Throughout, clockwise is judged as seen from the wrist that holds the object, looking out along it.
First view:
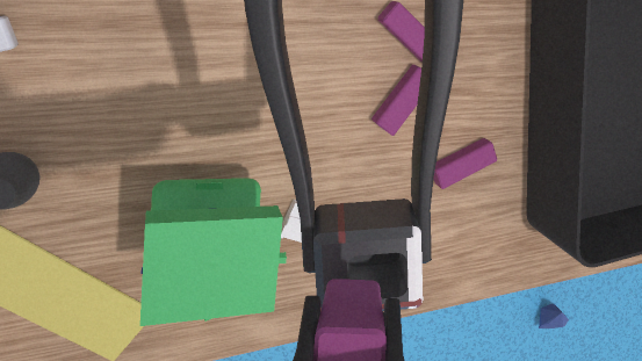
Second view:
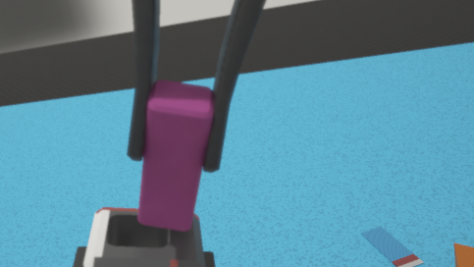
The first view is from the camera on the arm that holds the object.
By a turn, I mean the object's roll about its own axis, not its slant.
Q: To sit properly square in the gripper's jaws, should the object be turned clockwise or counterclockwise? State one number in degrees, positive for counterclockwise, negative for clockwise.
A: 0
